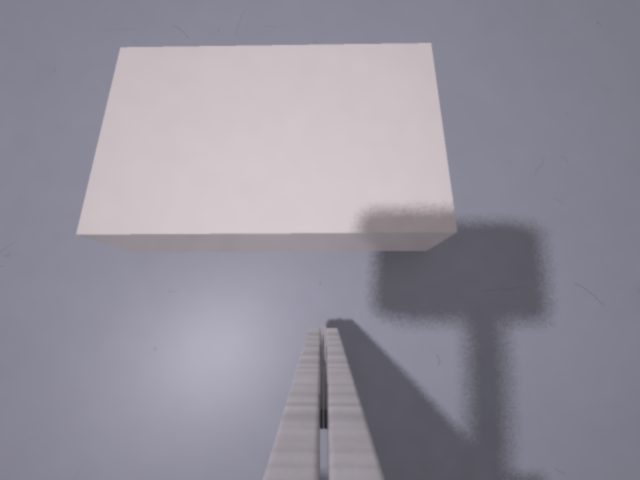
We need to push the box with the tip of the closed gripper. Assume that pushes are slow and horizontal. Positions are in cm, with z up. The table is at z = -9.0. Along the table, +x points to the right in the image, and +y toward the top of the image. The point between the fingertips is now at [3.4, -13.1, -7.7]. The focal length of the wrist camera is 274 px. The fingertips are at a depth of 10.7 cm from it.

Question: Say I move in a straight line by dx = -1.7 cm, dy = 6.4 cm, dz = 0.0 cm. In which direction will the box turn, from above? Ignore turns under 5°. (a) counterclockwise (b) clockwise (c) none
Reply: c
